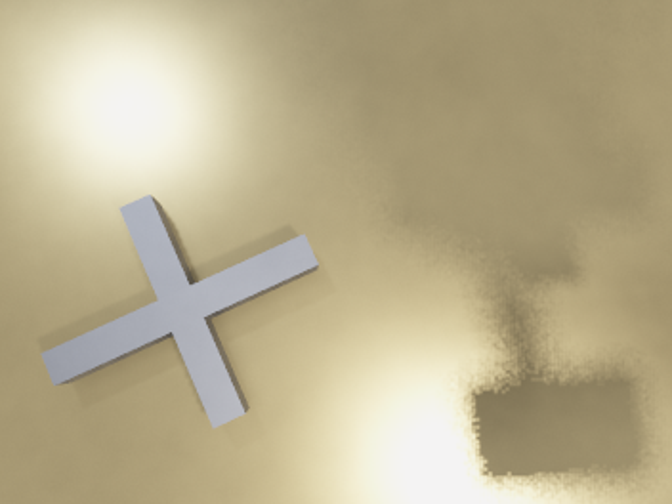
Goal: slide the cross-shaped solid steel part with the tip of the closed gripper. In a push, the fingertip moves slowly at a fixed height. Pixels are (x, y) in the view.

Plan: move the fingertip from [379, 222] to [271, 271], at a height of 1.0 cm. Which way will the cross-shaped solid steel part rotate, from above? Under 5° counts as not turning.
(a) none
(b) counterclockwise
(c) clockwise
a
